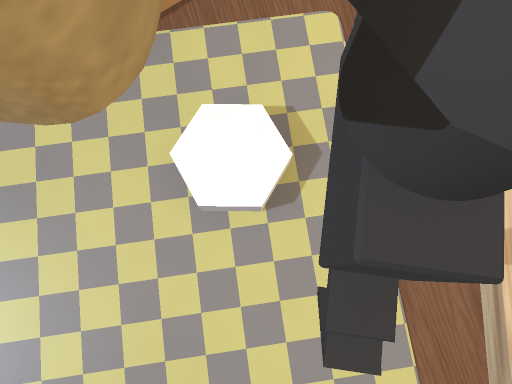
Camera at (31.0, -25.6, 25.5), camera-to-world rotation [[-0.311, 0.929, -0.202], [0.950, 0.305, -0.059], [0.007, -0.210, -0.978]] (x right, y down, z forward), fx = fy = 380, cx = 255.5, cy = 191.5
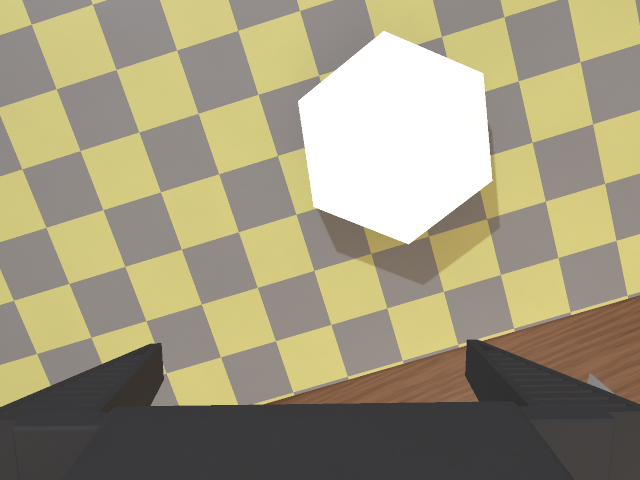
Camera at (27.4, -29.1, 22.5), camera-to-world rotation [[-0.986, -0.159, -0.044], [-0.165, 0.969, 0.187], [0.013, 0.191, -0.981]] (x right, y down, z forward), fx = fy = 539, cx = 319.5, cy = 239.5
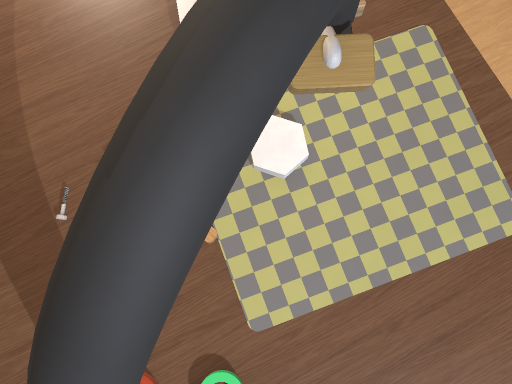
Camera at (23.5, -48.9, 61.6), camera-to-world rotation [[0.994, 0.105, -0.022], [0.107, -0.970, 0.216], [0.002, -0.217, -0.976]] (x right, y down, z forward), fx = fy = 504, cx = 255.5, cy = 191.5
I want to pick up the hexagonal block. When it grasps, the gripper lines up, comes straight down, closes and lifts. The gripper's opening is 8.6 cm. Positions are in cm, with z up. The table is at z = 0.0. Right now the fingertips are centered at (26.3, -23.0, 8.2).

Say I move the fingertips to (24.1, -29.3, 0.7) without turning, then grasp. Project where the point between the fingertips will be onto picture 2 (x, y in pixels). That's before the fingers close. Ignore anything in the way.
(395, 144)

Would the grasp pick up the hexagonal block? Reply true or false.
true

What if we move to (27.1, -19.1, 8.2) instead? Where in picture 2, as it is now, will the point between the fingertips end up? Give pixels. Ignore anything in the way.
(267, 475)

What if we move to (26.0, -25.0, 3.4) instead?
(332, 255)
